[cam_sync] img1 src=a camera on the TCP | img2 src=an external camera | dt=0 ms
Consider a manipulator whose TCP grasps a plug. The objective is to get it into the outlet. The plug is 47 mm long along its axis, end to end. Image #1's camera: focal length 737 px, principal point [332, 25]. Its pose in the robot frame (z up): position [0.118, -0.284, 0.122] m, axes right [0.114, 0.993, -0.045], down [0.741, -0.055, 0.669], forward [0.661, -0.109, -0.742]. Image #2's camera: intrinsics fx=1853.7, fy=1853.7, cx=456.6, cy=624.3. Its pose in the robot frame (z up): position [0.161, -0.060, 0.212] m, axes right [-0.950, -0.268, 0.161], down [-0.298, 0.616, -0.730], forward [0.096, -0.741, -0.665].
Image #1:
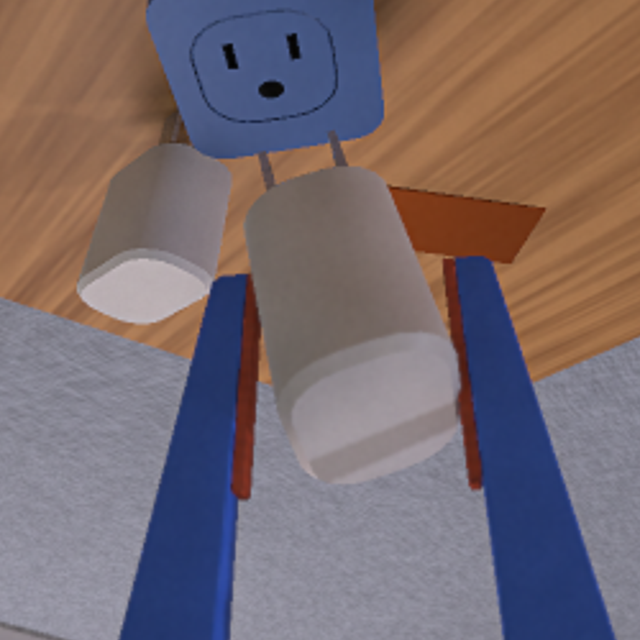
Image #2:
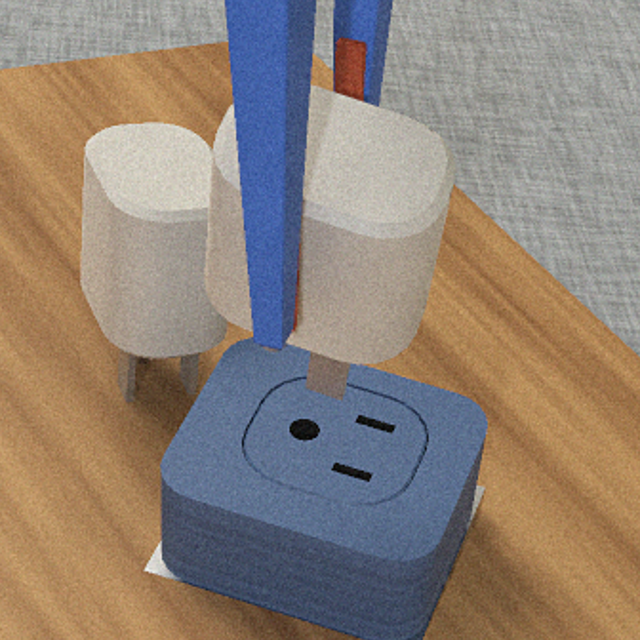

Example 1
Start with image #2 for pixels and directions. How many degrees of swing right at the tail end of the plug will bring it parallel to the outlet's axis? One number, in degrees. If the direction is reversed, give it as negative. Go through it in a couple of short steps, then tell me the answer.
Tip at [307, 353]
30 mm back along its center line: [325, 230]
If it were straight, that would be at [318, 206]
The difference has a component of 9.0 px right
At about 6.67 px/mm, that's 9.0 / 6.67 = 1.3 mm
Its tail end leans asin(1.3 / 30) = 2° that way, so its tip points left
So: -2

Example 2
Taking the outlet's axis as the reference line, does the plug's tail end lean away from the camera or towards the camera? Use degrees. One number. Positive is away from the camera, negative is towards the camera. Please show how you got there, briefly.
If it were straight, the plug would be seen about 47° from end-on
It's seen about 38° from end-on
Its tail end leans 47 - 38 = 9° towards the camera, so its tip points away from the camera
So: -9

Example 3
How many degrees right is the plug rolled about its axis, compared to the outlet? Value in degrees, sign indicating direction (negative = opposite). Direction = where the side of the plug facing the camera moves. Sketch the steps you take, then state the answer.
Across its tip, its midline runs from [259, 337] to [354, 369]
Matched to the outlet, that would run from [260, 336] to [354, 370]
So it's rolled about 2° right
So: 2

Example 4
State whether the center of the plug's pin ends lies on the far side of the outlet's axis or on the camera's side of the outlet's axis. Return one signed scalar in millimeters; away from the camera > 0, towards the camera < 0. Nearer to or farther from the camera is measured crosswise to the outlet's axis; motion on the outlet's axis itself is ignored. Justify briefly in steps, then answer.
Image #2: tip at [307, 353], outlet at [336, 439]
Image #1: tip at [304, 171], outlet at [266, 69]
Let g be the gap along the axis, d the offset away from image #2's camera, and s the offset to the right in image #2
s ≈ -6.1 mm
In image #2 it looks 13.4 mm out along the axis: 0.7 g + 0.71 d + 0.01 s = 13.4
In image #1 it looks 6.0 mm across the axis (right is positive): -0.92 d - 0.4 s = 6.0
Solving: g = 23.2 mm, d = -3.9 mm
So: -3.9

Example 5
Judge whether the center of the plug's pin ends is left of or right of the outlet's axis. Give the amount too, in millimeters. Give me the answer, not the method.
left, 6.1 mm
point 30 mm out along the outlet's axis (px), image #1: [273, 191]
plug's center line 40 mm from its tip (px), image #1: [364, 373]
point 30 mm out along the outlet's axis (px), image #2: [348, 309]
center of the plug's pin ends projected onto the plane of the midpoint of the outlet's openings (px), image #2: [299, 451]
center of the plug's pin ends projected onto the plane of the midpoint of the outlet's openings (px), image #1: [296, 82]

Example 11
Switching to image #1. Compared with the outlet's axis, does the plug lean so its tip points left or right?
left

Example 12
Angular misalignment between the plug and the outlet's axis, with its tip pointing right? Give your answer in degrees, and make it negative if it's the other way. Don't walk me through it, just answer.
-8
